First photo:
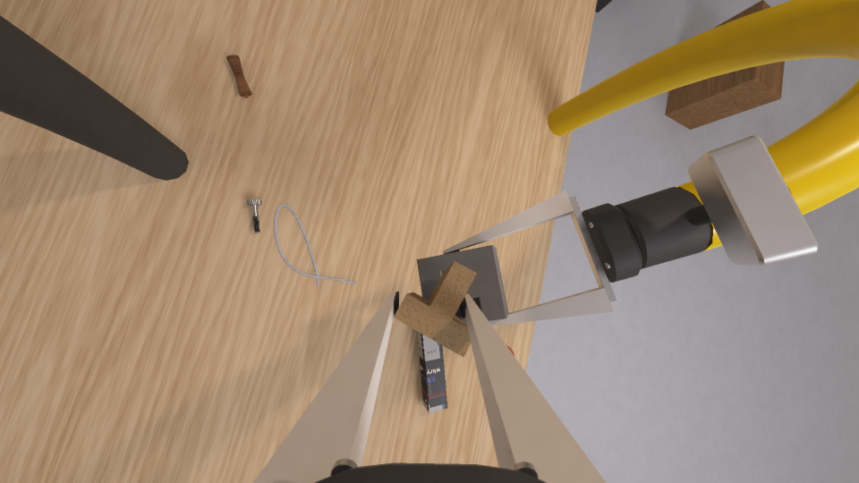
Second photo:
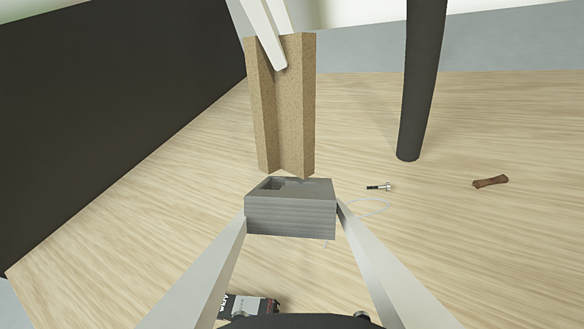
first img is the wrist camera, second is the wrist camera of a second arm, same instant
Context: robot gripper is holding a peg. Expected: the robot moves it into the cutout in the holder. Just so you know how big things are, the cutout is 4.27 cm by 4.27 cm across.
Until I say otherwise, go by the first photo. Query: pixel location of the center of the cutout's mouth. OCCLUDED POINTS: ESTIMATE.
x=453, y=294
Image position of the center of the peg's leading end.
x=439, y=297
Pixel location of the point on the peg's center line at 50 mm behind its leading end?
x=442, y=298
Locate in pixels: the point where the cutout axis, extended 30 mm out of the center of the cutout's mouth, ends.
x=443, y=296
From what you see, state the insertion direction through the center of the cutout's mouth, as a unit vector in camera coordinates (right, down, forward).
[0.31, 0.10, 0.95]
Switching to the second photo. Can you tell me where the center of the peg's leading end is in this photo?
x=291, y=168
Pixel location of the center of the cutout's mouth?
x=290, y=183
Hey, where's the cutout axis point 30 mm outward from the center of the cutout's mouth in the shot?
x=291, y=147
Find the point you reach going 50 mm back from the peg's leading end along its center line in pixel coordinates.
x=289, y=111
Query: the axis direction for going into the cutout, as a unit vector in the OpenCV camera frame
[-0.01, 0.99, 0.15]
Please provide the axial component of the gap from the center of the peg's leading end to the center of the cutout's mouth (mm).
11.1 mm
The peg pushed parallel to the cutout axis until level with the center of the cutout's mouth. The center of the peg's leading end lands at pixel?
x=291, y=180
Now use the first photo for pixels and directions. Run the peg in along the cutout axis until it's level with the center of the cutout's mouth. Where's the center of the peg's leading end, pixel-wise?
x=442, y=296
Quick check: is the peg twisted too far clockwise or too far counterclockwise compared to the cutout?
clockwise
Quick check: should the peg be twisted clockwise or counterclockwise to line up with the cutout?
counterclockwise
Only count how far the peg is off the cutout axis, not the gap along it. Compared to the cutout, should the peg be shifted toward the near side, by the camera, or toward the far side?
Toward the near side, 9.6 mm.
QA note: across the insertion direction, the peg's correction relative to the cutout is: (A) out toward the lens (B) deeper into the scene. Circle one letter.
A
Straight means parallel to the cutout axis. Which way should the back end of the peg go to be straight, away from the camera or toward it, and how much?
Away from the camera, 19 degrees.
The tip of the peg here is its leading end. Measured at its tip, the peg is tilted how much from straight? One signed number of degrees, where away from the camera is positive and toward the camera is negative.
+19°
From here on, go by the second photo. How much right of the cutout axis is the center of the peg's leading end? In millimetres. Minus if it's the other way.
0.7
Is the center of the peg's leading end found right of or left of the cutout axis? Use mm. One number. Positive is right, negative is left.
0.7
